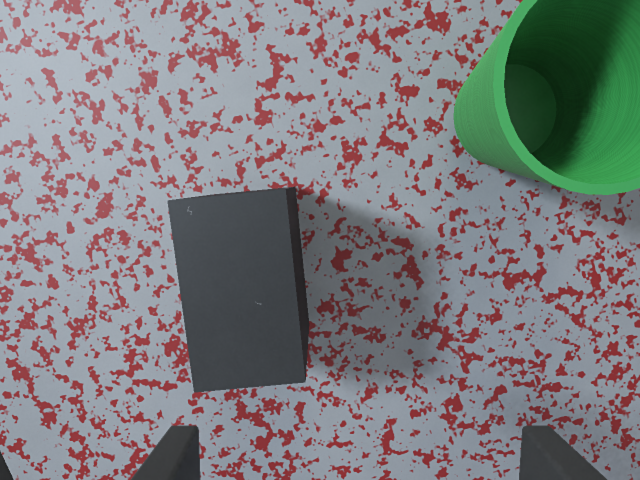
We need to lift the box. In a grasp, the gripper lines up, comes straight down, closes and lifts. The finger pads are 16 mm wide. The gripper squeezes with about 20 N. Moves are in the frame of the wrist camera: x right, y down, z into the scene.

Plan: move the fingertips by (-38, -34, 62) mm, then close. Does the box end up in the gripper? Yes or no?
Yes

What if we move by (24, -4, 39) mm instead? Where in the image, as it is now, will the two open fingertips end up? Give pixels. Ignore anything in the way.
(307, 385) and (540, 385)

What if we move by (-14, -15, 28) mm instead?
(177, 362) and (431, 363)

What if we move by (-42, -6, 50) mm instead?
(116, 371) and (335, 371)
